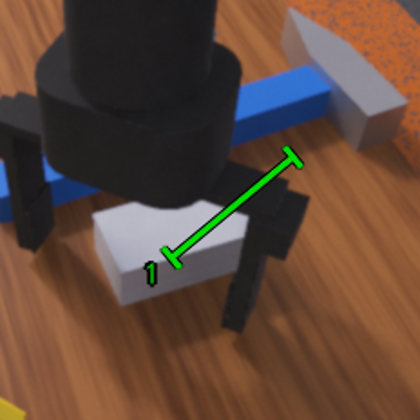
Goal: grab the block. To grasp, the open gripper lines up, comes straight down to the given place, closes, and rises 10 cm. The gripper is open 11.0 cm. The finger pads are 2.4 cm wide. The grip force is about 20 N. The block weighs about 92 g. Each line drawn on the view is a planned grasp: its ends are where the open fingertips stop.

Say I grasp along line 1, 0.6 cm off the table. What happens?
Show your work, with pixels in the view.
Open fingertips: (171, 257) and (293, 157)
Way in: a finger hits the block at (155, 220).
Answer: A finger hits the block on the way in.
